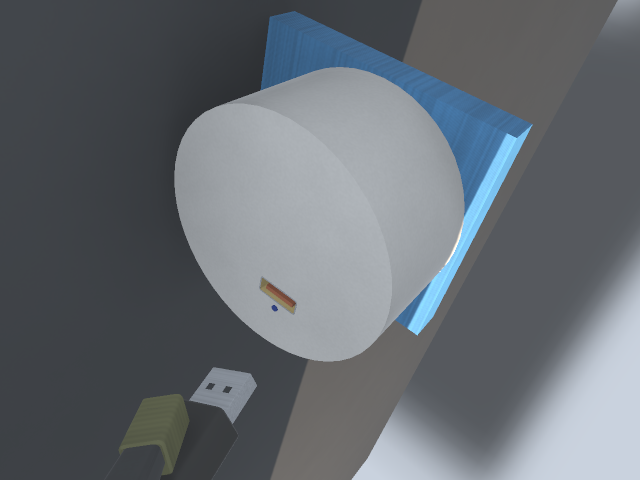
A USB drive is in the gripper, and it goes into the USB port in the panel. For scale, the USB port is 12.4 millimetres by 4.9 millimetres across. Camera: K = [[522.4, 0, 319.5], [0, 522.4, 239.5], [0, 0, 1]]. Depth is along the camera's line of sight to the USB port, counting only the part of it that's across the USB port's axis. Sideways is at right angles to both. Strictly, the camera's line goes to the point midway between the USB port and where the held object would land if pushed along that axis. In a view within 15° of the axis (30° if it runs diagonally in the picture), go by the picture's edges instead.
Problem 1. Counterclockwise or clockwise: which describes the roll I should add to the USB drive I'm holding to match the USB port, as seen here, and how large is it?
Clockwise, 29°.
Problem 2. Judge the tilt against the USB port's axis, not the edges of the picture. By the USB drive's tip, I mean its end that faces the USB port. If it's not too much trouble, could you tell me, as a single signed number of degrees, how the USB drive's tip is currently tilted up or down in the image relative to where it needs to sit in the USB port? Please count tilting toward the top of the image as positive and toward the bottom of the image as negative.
+14°
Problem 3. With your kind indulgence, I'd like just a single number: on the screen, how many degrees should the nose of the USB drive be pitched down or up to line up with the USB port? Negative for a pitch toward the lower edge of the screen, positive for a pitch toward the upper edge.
-14°
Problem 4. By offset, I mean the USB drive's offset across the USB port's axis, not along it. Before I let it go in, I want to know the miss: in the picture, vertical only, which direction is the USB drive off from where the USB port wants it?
Down
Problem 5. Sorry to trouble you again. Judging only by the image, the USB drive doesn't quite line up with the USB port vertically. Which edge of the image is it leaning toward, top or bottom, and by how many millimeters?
Bottom, 9 mm
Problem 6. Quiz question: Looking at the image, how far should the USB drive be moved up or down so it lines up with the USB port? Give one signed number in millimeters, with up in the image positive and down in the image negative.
+9 mm
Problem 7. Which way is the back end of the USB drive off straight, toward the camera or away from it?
Toward the camera, by 2°.
